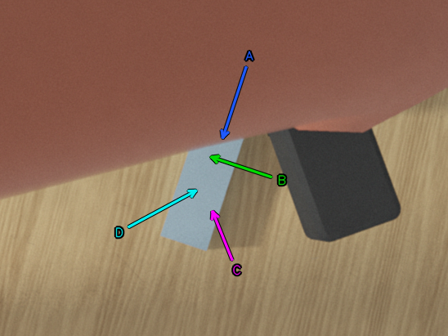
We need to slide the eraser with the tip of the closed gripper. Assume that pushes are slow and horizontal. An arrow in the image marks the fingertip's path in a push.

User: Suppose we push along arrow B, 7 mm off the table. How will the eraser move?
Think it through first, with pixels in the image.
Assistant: The push goes from (271, 176) to (211, 157).
In the image, it goes mostly left.
The center of mass is at (202, 186).
The push's line passes above the center of mass.
Pushing left, above the center of mass, turns it counterclockwise.
Answer: It slides, and turns counterclockwise by about 30° (seen from above).
